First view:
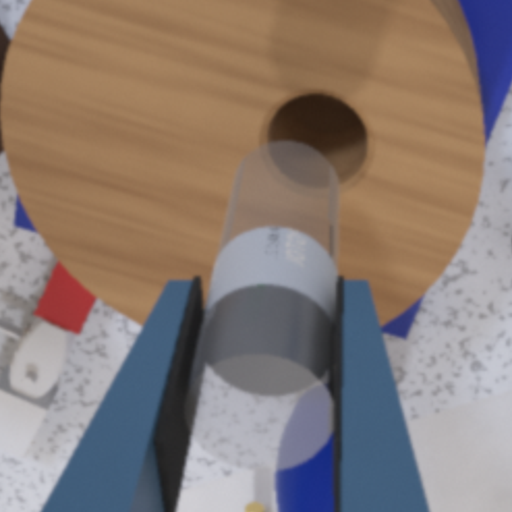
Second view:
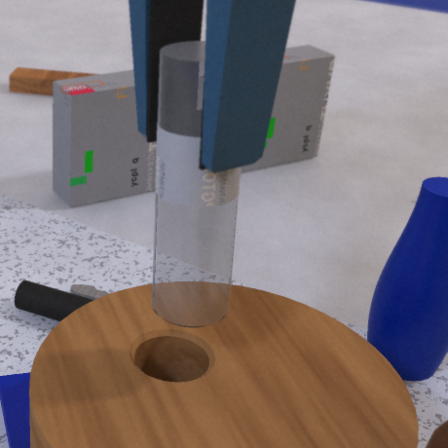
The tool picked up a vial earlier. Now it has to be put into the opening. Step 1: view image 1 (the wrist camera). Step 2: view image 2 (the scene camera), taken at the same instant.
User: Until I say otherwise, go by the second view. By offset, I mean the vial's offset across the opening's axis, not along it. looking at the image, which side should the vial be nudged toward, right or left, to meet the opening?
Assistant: left

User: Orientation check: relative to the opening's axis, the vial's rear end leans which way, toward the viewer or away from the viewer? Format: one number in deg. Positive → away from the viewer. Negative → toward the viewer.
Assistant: +3

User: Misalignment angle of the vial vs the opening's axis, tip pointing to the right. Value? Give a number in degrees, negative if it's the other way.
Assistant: +2

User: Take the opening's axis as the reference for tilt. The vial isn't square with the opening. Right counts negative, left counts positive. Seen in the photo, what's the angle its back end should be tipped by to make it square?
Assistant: -2°

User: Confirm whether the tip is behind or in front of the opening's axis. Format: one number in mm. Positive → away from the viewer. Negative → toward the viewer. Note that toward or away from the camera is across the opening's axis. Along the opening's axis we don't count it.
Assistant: -2

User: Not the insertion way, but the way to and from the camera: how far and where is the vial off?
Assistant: 2 mm too close to the camera

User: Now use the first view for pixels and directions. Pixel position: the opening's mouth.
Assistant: (316, 145)

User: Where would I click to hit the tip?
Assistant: (286, 188)

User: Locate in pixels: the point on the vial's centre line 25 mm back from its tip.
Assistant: (278, 256)

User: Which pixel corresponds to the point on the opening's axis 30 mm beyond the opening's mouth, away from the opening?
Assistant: (301, 216)

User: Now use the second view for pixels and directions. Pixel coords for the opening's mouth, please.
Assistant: (172, 354)

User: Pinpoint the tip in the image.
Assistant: (189, 308)

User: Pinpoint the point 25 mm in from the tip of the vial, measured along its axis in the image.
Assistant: (195, 220)

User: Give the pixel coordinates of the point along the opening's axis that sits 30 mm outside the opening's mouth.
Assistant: (181, 259)

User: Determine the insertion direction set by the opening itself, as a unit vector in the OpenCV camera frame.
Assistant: [-0.01, 0.87, 0.49]

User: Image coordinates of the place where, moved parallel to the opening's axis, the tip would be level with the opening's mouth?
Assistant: (184, 361)

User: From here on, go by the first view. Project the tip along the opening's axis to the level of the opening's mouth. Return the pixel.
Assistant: (296, 150)

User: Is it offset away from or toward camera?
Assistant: Away
